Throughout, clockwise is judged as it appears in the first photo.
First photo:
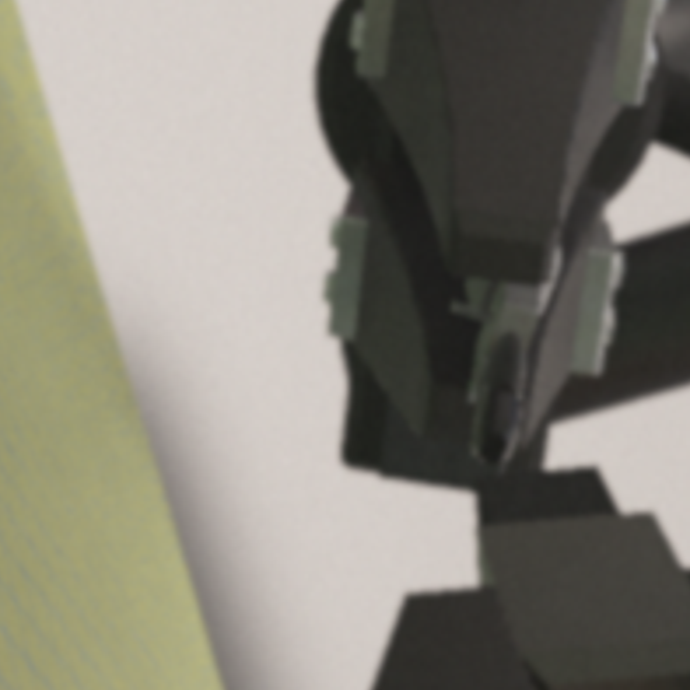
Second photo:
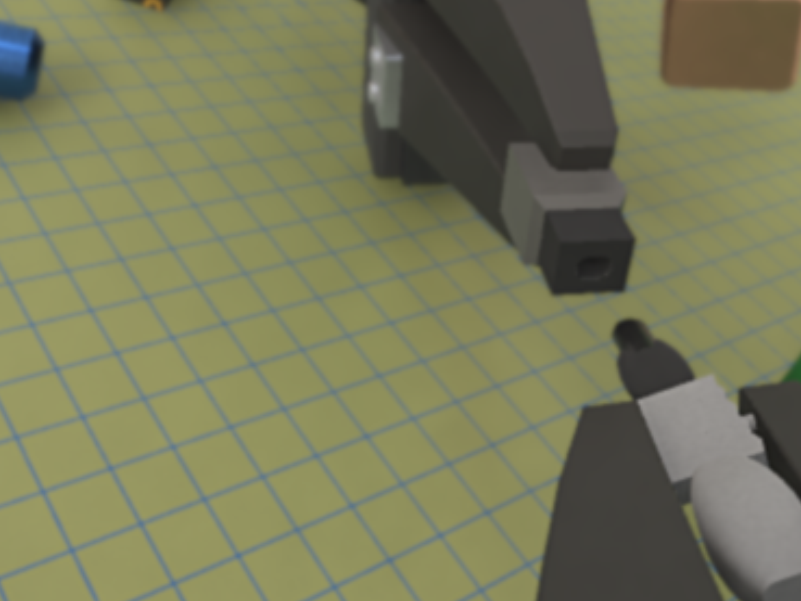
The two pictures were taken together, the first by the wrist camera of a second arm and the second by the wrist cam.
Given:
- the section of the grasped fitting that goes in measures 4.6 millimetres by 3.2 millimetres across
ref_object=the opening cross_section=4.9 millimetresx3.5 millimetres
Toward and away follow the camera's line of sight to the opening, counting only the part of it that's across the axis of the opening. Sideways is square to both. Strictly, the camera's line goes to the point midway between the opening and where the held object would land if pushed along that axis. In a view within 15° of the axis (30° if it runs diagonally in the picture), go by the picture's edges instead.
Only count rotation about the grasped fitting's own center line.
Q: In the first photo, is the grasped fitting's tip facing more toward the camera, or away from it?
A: toward
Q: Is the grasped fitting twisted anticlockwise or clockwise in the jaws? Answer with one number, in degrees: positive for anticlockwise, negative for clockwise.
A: -11.3
